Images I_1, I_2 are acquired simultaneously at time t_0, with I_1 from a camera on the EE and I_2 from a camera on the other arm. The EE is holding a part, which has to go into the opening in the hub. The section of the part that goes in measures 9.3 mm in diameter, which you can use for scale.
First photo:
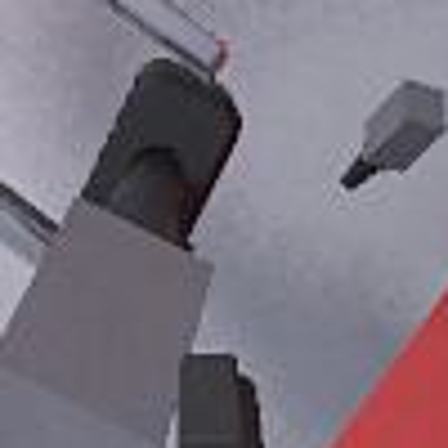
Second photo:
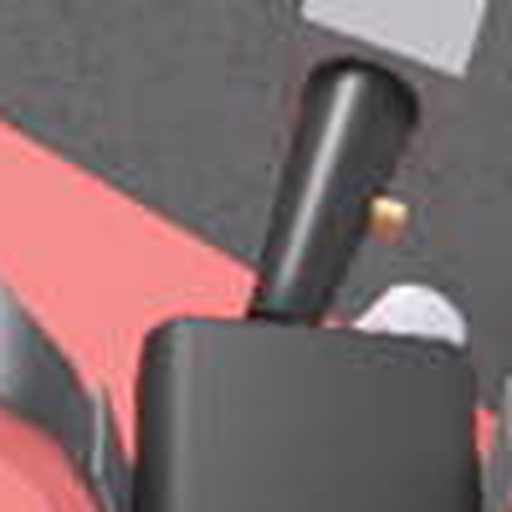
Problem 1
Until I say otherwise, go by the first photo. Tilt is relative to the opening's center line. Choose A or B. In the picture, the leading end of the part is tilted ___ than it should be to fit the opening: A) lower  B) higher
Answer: B
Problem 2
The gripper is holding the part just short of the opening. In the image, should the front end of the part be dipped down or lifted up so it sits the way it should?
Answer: down
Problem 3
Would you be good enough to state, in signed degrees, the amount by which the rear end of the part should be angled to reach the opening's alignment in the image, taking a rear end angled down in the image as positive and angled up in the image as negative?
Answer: -16°
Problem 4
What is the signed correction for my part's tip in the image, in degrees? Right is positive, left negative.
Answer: -9°
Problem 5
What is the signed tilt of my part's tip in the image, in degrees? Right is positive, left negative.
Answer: 9°
